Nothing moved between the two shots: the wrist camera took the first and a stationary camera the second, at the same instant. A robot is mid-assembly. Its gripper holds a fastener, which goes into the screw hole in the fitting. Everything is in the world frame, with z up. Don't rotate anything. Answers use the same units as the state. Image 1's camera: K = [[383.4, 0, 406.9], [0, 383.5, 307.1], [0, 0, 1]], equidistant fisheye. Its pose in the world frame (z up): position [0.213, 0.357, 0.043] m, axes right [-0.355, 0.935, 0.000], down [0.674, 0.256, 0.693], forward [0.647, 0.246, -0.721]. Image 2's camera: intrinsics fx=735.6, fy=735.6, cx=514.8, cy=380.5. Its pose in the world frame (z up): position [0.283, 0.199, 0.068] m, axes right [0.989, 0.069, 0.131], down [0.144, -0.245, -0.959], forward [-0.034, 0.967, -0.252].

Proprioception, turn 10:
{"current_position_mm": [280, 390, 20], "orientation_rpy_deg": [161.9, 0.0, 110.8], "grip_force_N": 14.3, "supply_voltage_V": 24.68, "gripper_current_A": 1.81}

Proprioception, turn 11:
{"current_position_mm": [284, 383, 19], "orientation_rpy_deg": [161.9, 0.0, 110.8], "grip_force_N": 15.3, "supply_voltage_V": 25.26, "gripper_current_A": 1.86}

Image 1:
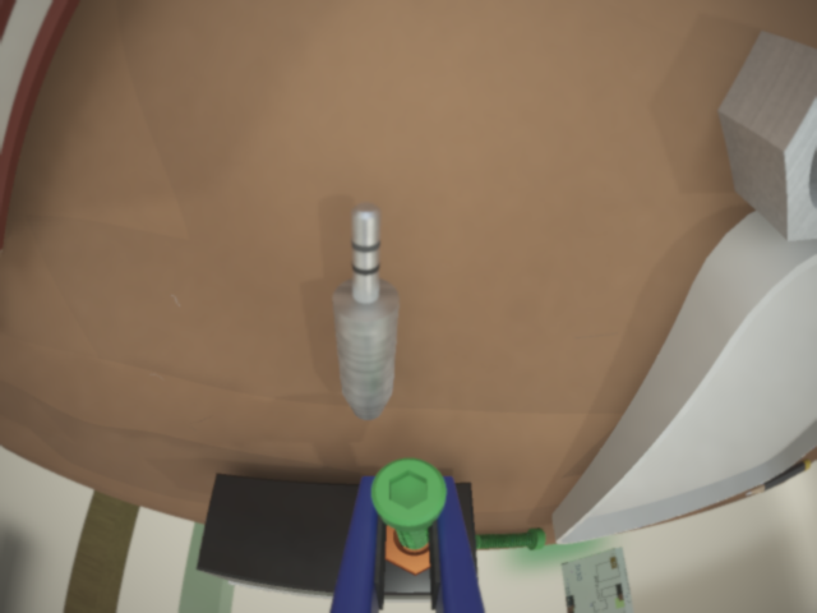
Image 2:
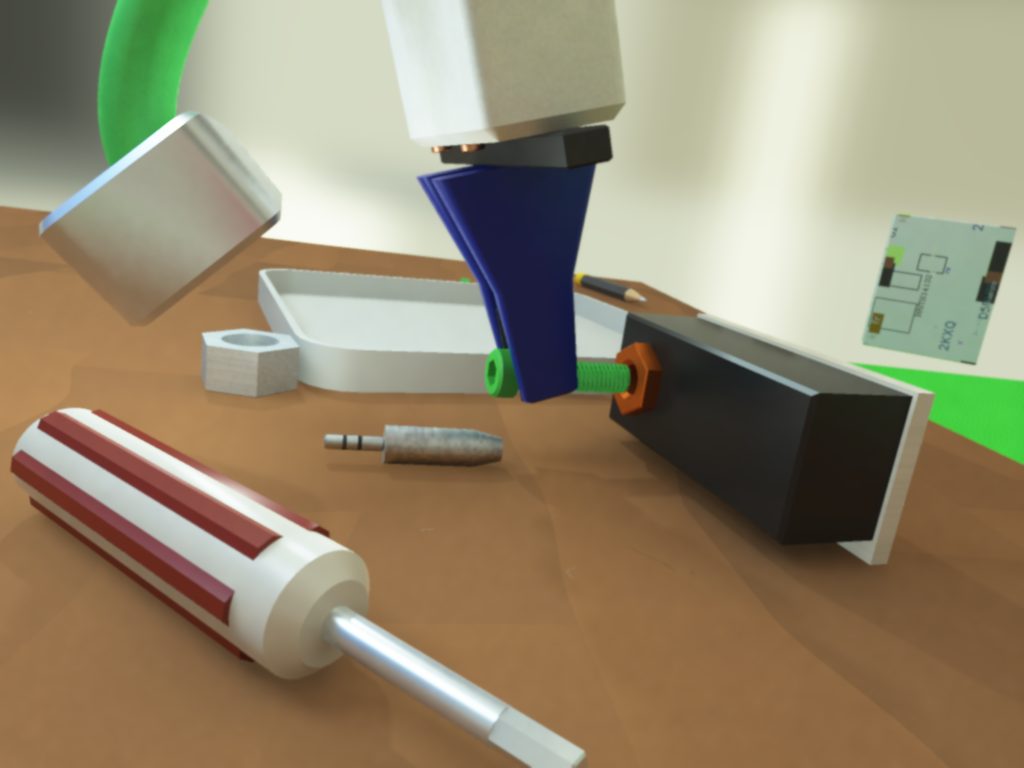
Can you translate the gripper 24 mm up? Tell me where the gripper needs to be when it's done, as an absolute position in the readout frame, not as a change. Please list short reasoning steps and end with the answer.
Now at [284, 383, 19]
Move by [0, 0, 24]
x: 284 + 0 = 284
y: 383 + 0 = 383
z: 19 + 24 = 43
=> [284, 383, 43]

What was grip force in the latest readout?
15.3 N

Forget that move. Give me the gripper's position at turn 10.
[280, 390, 20]
